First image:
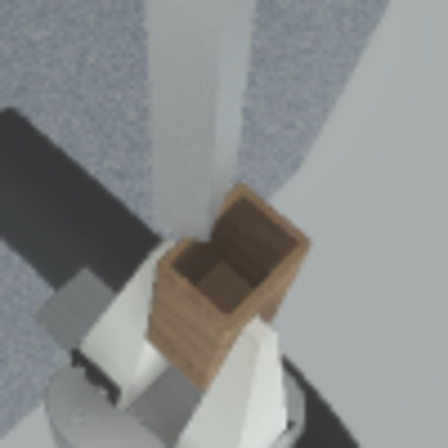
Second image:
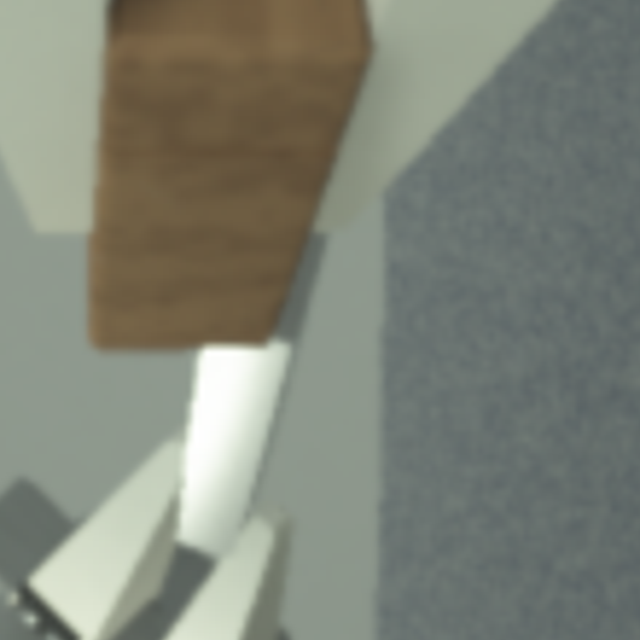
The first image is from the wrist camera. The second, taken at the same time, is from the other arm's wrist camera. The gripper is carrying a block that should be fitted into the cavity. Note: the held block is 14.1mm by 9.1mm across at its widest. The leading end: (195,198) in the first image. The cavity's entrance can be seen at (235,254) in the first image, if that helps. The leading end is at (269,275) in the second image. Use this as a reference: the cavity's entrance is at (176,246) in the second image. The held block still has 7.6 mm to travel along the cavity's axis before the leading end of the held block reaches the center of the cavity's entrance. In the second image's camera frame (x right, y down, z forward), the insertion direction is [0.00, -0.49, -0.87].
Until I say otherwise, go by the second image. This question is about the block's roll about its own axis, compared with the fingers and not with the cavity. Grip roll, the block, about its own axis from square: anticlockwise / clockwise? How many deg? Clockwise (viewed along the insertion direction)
24° clockwise
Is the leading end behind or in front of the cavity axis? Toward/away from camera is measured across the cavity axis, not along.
behind
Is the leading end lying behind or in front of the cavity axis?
behind
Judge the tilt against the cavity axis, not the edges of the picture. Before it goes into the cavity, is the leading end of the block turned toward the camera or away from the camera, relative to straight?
away
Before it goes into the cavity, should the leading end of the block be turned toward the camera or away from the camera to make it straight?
toward
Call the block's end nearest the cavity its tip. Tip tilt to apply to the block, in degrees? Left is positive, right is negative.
-3°
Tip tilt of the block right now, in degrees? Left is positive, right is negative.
+3°
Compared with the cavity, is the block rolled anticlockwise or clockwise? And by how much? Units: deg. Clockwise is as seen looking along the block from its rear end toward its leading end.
22° anticlockwise
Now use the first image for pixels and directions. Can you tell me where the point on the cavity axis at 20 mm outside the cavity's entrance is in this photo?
(249,212)
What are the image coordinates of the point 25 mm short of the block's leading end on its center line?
(198,135)
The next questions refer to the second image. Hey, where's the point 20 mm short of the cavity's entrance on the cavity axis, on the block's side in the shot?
(162,324)
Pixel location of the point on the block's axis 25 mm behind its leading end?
(250,369)
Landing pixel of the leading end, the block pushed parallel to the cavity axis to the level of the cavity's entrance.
(279,243)
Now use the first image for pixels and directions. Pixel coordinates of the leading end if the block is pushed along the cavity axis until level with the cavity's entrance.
(192,214)
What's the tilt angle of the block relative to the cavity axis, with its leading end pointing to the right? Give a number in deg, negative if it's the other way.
3
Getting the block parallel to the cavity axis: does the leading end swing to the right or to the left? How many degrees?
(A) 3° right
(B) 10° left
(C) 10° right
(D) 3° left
D
